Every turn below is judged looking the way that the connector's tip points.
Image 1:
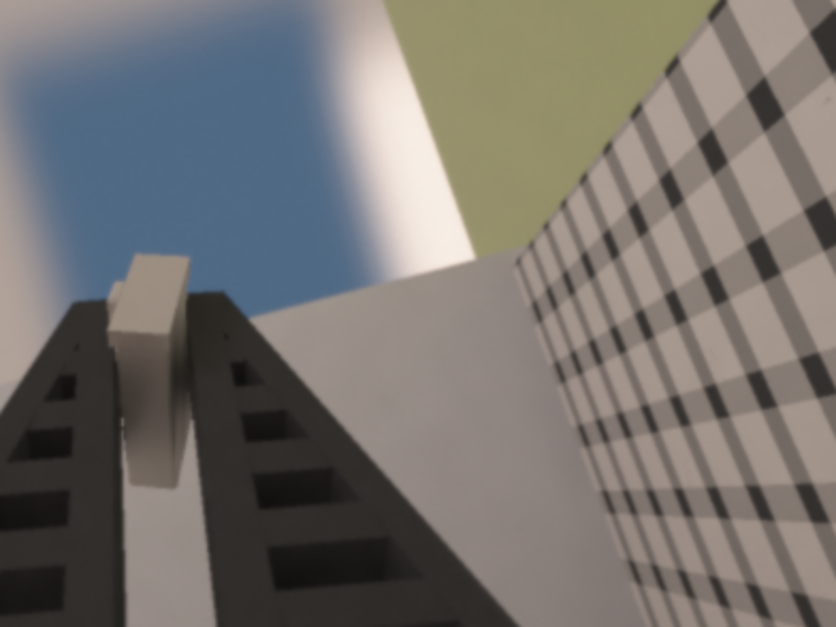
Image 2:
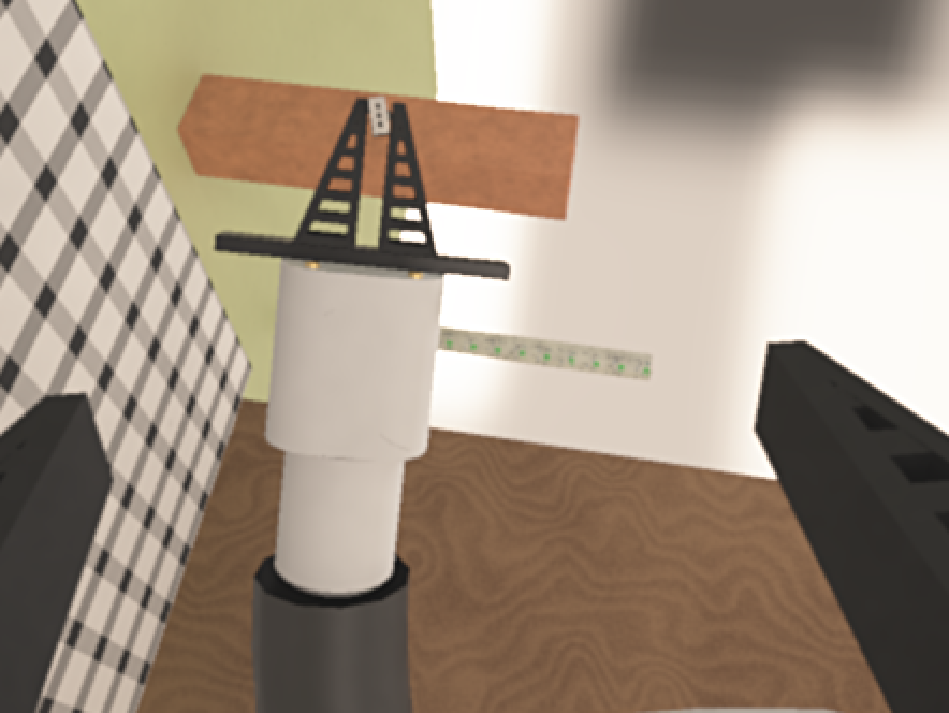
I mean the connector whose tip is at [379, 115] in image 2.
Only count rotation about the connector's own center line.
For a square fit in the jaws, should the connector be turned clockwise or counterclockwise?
counterclockwise
